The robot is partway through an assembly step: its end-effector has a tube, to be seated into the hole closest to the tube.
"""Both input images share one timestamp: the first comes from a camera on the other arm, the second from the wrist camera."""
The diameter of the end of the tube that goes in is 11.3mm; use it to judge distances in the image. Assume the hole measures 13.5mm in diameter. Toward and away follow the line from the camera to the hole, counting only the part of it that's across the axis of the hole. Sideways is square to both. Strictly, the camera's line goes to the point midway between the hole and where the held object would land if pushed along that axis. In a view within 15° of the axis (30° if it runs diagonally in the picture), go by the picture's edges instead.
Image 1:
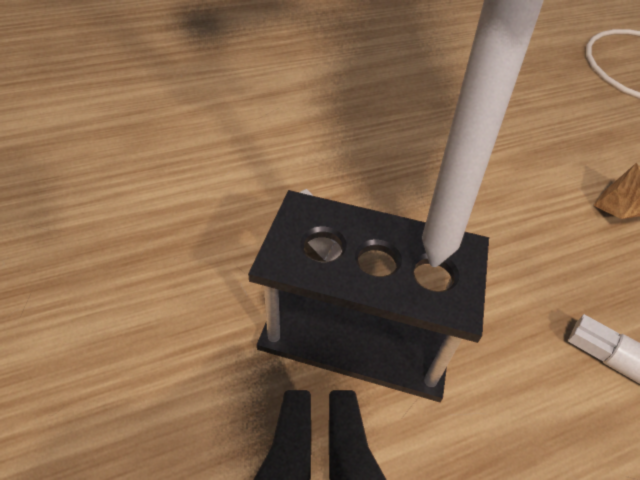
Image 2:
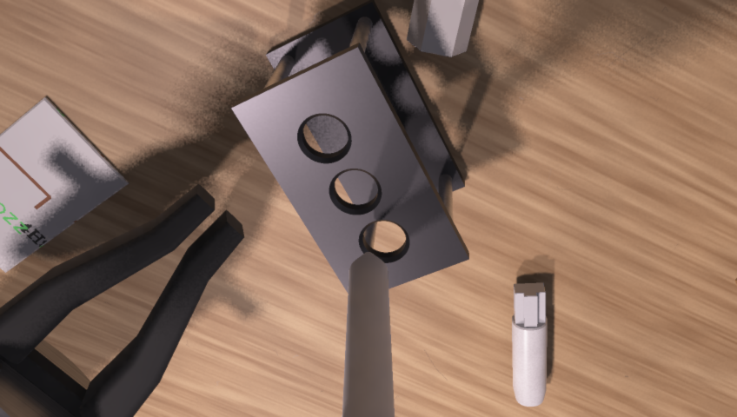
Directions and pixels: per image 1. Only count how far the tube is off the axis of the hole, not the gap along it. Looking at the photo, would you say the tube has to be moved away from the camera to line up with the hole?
Yes
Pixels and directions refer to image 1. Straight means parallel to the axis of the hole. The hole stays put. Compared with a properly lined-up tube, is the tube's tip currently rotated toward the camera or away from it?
The tip is rotated 6° toward the camera.
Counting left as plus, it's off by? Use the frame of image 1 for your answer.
1.3 mm
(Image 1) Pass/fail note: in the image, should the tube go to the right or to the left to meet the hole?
To the right
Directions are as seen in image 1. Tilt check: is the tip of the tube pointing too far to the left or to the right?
right
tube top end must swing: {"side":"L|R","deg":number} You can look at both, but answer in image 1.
{"side":"R","deg":3}
